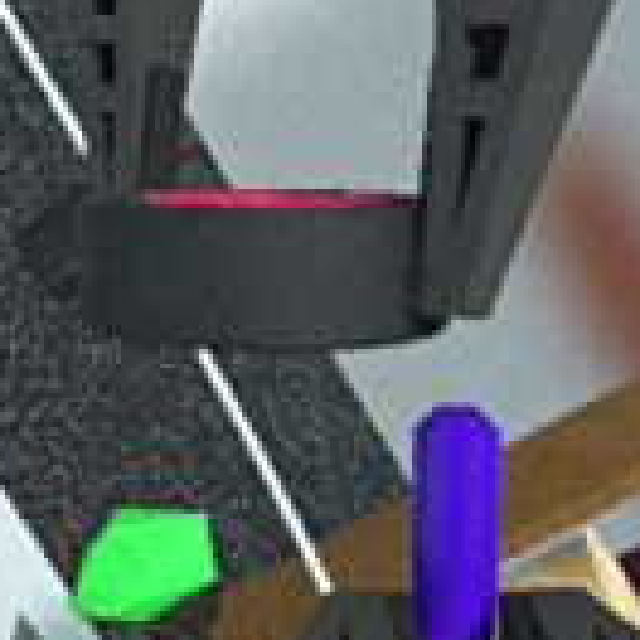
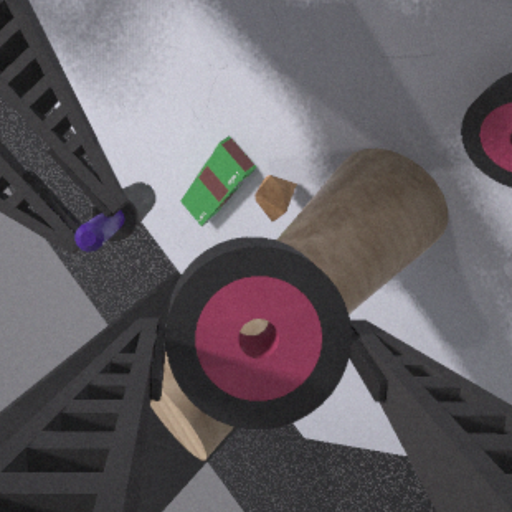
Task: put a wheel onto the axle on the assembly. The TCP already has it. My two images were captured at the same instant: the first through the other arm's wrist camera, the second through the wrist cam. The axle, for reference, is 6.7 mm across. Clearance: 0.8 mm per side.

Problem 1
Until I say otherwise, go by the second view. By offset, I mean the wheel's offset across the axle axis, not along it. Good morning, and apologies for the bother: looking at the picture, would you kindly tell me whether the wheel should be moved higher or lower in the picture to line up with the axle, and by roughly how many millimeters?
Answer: Higher, by 18.3 mm
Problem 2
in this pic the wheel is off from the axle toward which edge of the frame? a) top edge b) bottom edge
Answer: b
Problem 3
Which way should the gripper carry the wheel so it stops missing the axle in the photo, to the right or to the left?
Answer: It should carry it to the left.
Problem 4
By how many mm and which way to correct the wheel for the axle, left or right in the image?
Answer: 37.2 mm left
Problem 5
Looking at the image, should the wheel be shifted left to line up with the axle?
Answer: Yes
